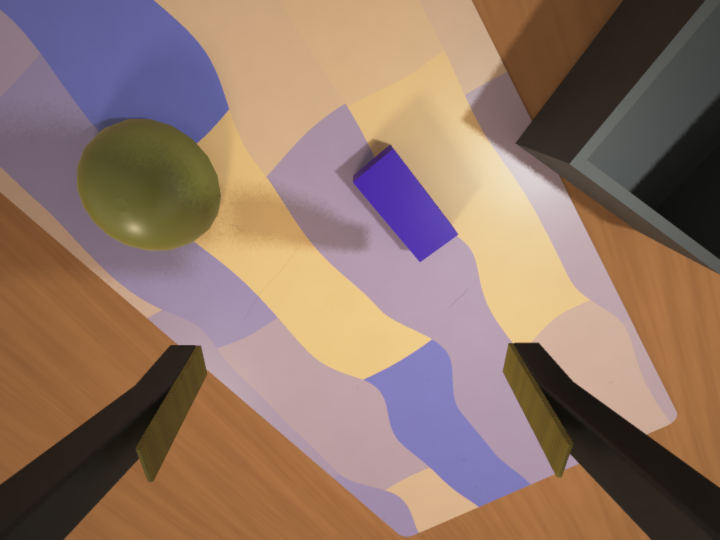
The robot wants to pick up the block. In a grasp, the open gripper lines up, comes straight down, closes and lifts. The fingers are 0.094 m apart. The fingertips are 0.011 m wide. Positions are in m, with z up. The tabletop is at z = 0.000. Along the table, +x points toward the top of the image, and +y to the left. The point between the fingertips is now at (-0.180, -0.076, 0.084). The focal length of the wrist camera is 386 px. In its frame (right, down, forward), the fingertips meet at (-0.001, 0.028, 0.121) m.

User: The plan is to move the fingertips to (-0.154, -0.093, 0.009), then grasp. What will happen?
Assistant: It's held firmly, and lifts cleanly.

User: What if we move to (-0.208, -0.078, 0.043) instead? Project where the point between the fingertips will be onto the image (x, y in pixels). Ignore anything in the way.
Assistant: (360, 350)

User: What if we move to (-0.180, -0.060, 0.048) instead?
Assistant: (315, 299)
